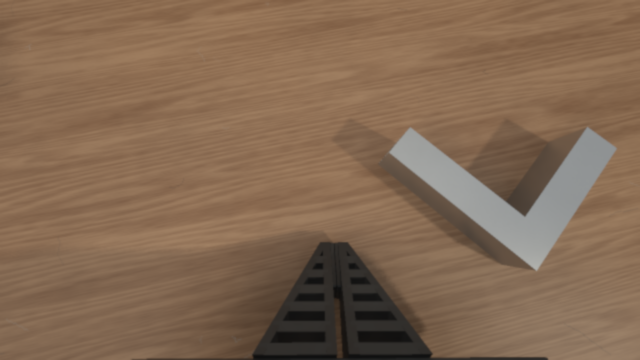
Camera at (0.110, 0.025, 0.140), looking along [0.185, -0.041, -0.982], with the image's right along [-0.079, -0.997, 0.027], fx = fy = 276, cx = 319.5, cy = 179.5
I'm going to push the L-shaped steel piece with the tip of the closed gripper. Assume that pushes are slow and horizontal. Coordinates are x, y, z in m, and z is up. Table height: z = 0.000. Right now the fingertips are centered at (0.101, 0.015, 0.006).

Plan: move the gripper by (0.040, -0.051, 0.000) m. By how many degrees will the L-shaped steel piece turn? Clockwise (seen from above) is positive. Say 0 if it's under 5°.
21

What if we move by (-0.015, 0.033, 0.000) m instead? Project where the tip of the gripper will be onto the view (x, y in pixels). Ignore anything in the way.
(264, 287)

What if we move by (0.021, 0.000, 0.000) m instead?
(329, 205)
